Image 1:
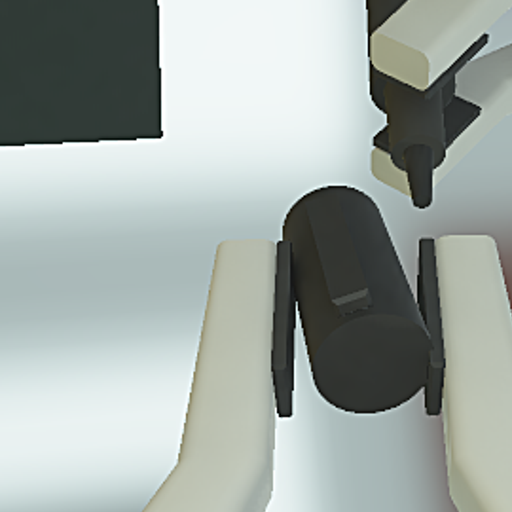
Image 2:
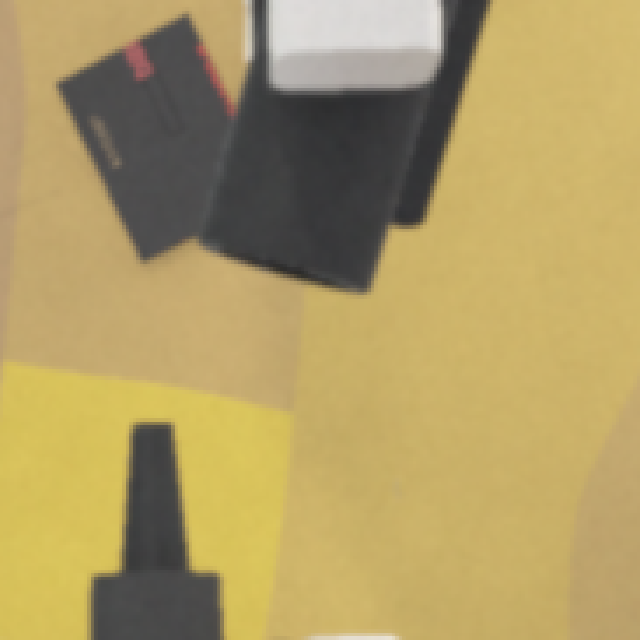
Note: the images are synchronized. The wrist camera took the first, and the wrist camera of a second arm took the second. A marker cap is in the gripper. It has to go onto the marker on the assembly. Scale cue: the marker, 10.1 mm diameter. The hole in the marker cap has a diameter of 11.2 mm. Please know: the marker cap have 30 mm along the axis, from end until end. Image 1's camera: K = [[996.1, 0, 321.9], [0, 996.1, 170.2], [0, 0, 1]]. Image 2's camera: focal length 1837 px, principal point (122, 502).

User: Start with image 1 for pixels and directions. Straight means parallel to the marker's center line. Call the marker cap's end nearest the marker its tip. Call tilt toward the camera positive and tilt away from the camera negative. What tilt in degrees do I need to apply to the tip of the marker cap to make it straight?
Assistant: +18°
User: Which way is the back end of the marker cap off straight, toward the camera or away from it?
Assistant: Toward the camera, by 18°.
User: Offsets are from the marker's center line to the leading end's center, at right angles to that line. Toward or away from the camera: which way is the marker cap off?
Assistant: Toward the camera
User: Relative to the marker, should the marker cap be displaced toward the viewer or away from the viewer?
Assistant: Away from the viewer
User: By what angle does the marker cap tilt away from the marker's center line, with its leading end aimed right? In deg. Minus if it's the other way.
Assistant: -10
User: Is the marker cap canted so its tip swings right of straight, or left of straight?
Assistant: Left
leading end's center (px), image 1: (332, 228)
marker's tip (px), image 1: (422, 201)
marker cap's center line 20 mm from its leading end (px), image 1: (357, 312)
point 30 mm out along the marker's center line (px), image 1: (435, 364)
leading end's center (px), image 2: (282, 269)
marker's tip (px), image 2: (152, 425)
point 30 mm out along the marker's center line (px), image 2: (143, 11)
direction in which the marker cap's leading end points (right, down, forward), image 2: [-0.28, 0.96, 0.06]
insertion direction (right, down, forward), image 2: [0.02, 0.99, -0.11]
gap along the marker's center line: 14.2 mm
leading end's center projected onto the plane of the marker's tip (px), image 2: (287, 450)
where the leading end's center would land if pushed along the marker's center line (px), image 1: (332, 157)
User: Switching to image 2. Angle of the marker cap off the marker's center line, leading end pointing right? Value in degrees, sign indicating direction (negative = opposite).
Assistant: -18
